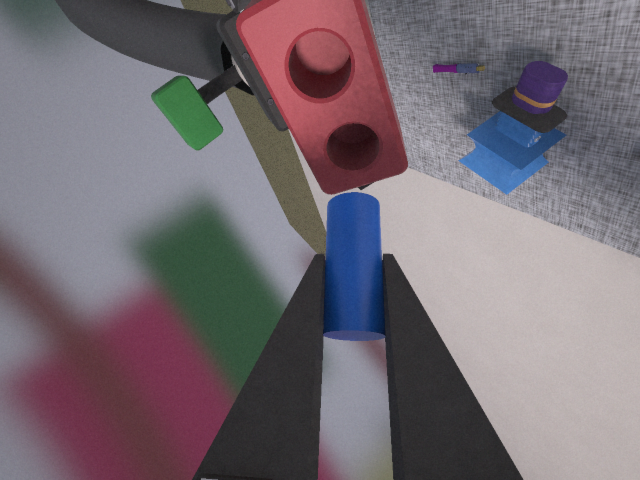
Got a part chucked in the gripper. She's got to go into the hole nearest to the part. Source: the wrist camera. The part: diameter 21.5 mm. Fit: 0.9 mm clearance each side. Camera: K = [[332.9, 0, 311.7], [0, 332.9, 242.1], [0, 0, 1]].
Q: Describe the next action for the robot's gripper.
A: Swing the part's rear end 18° towards the camera, pivoting on its leading end. Shift the part 11.2 mm towards the camera. Then slide it straight in.
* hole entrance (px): [352, 149]
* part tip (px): [353, 206]
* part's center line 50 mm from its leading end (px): [353, 329]
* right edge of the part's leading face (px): [379, 206]
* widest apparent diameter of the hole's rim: 54 px
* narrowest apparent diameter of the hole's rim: 47 px
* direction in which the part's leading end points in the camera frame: [0.05, -0.91, 0.42]
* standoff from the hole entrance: 25.0 mm
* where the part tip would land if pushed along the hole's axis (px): [352, 171]
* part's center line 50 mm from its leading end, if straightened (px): [354, 312]
